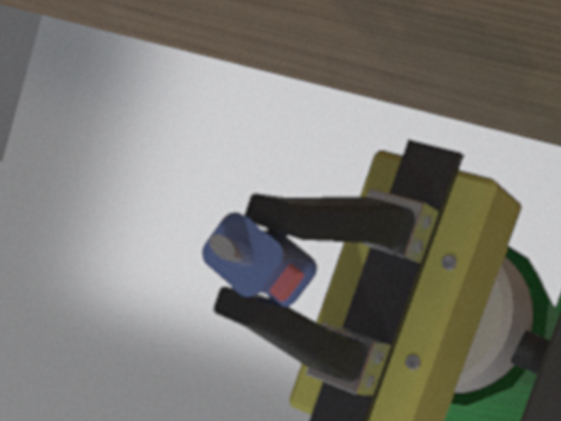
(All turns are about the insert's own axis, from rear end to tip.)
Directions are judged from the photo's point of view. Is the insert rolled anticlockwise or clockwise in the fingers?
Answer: clockwise

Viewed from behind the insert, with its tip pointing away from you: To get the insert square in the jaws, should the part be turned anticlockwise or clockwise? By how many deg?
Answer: clockwise, 19.0 deg

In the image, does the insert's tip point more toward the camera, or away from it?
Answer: toward
